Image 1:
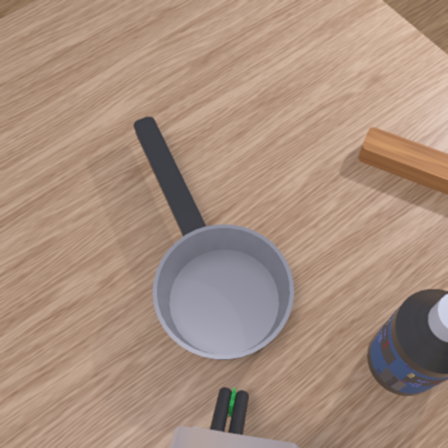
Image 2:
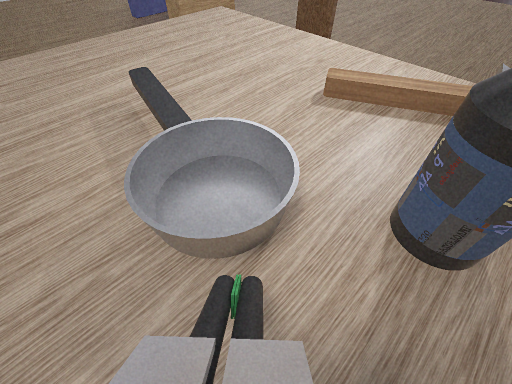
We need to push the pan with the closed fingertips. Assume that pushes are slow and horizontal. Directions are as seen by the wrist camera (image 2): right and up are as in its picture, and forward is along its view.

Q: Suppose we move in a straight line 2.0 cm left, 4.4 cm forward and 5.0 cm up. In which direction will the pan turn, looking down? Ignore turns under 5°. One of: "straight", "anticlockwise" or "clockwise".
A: straight

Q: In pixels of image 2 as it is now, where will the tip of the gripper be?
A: (212, 187)

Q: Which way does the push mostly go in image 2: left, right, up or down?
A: up
